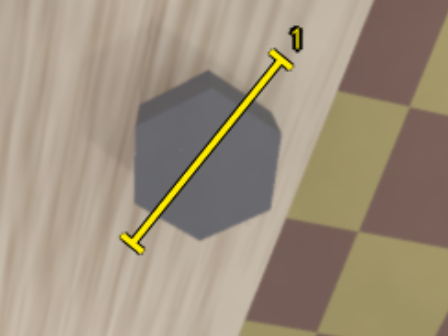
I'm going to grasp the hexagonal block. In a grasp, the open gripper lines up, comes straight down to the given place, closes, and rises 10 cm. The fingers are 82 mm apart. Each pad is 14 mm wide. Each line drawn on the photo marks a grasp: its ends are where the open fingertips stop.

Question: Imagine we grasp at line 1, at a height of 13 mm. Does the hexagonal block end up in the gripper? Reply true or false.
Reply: true
